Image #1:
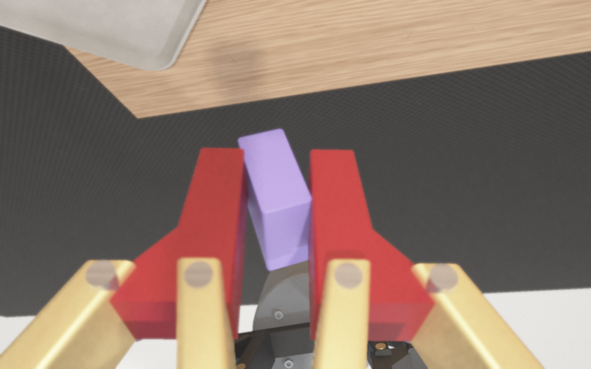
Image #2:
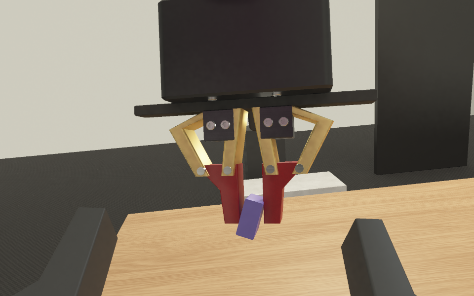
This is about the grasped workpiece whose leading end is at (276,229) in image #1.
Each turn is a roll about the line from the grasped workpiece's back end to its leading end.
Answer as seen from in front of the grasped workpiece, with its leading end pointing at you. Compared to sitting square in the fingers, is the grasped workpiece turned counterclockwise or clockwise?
Clockwise
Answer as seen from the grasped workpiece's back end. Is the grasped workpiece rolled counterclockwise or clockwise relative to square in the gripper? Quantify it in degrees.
Counterclockwise, 17.4°
